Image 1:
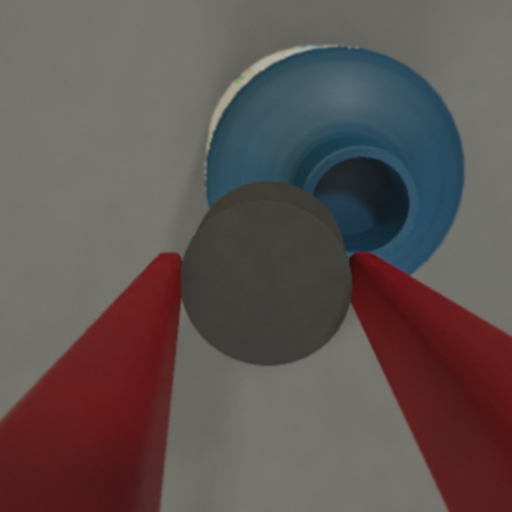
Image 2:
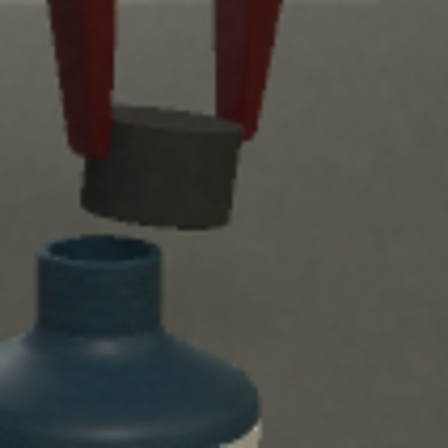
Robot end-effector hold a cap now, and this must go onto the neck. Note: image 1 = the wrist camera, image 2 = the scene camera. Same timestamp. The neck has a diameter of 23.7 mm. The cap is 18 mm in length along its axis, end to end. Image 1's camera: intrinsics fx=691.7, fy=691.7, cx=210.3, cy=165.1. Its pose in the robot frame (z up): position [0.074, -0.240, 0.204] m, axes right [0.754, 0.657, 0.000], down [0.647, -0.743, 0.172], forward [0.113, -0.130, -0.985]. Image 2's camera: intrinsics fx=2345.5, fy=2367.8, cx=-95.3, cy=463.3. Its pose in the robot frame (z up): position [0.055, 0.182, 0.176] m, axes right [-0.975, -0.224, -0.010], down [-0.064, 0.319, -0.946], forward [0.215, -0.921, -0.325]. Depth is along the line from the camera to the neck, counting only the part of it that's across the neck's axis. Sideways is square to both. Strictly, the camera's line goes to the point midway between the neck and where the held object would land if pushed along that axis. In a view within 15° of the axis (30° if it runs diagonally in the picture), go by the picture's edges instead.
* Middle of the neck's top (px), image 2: [99, 249]
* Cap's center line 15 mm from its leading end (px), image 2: [164, 136]

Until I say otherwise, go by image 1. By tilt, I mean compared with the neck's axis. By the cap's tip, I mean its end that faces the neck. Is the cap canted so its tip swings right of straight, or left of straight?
Right

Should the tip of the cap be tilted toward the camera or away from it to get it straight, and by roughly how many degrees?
Toward the camera, 4.2°

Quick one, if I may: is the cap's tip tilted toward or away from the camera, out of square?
Away

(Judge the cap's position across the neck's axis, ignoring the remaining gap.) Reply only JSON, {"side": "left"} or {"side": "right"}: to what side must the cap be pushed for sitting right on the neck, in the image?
{"side": "right"}

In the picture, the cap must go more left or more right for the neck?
More right
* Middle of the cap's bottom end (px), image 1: [268, 254]
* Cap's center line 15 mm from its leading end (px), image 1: [265, 278]
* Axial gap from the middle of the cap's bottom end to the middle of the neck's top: 2.8 mm
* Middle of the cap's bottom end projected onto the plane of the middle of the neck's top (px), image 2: [153, 228]
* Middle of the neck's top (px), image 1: [360, 205]
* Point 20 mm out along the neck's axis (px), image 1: [385, 232]
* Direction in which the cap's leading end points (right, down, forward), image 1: [0.12, -0.16, 0.98]
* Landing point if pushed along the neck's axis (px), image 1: [267, 250]
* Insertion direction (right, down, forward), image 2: [0.01, 0.95, 0.32]
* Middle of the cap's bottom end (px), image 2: [154, 213]
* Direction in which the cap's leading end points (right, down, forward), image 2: [-0.10, 0.95, 0.28]

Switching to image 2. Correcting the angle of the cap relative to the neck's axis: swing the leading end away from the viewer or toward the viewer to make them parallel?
Away

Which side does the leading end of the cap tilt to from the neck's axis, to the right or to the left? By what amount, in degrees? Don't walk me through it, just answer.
Left, 6.1 degrees

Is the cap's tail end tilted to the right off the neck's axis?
Yes
